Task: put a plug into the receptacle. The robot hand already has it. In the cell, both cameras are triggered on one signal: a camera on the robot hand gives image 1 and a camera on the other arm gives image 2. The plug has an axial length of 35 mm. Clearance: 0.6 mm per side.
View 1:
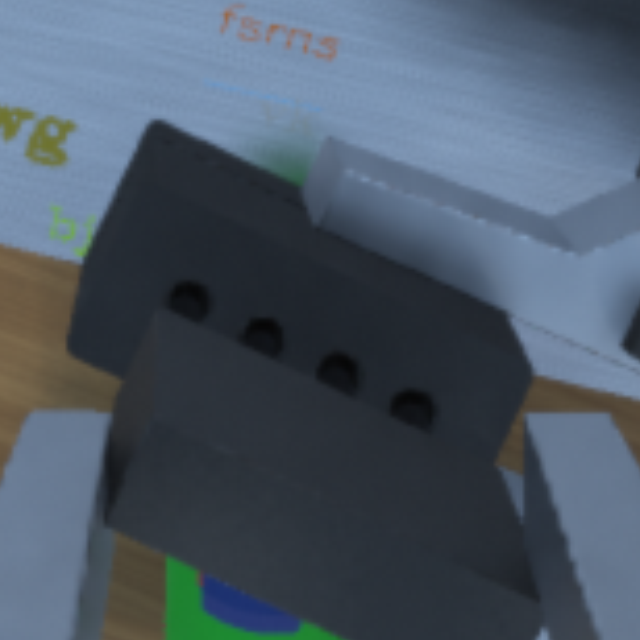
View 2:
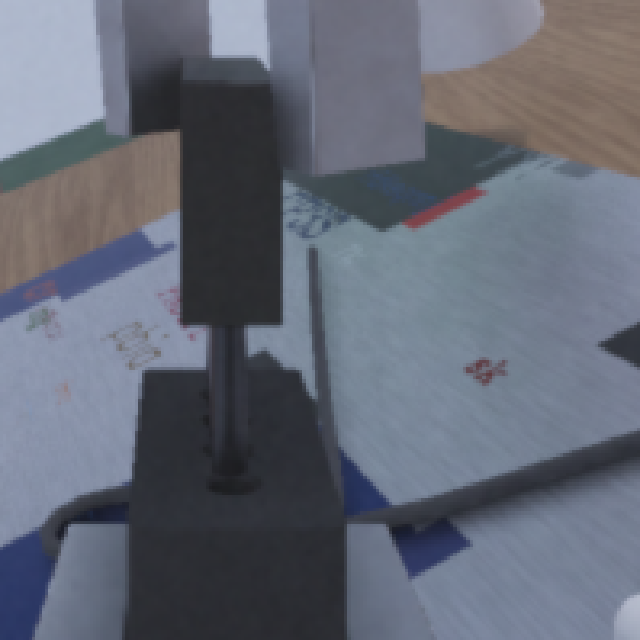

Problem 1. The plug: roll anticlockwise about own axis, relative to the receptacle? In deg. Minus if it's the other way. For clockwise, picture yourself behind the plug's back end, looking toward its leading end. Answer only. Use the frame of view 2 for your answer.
0.0

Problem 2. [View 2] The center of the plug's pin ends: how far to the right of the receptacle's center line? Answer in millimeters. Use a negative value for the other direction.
-0.3

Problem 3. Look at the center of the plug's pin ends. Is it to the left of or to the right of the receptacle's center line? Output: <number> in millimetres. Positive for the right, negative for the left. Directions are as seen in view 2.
-0.3

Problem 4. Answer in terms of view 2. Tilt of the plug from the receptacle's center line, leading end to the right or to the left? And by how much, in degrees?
left, 0.2°

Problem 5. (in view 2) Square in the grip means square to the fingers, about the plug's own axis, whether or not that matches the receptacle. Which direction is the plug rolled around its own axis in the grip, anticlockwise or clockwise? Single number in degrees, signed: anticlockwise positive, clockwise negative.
-26.1
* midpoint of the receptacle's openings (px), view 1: (300, 359)
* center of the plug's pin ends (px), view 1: (297, 366)
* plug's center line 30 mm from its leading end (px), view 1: (322, 530)
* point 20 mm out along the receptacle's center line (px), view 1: (314, 459)
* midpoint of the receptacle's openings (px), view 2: (228, 434)
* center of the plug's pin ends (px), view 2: (224, 421)
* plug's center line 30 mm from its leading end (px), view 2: (224, 116)
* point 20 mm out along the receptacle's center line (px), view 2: (227, 228)
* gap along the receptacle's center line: 1.1 mm
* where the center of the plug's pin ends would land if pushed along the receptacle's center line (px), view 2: (224, 433)
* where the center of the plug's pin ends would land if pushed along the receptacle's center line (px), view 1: (296, 361)

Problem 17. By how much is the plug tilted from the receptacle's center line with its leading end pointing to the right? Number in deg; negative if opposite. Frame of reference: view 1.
-0.4
